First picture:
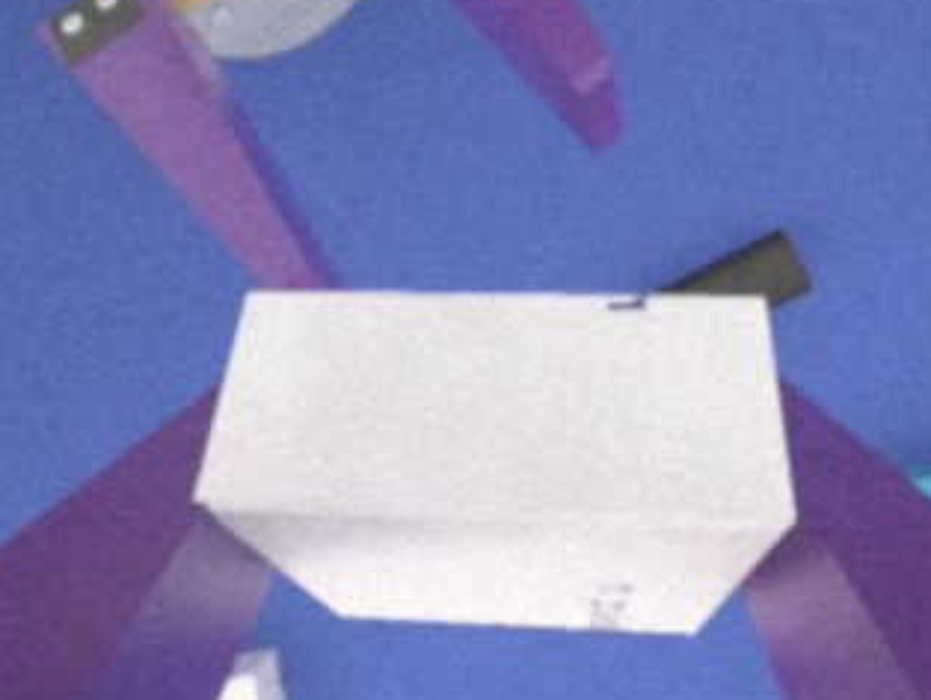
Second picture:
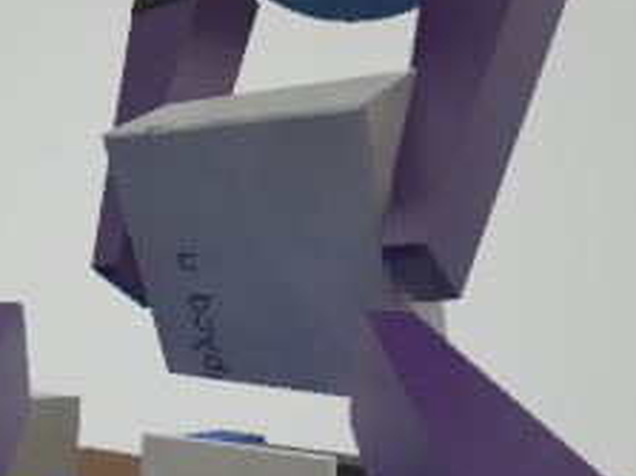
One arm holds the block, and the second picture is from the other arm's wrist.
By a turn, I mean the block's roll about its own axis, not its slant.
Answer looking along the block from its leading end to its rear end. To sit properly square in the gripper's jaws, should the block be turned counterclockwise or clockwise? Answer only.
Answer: counterclockwise

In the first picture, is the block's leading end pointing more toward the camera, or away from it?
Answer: away

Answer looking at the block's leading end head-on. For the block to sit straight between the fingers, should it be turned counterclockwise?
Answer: yes

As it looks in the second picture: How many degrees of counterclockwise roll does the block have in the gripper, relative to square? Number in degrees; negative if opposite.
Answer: -4

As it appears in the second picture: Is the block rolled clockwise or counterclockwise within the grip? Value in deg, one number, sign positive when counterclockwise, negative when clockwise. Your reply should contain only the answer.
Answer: -4
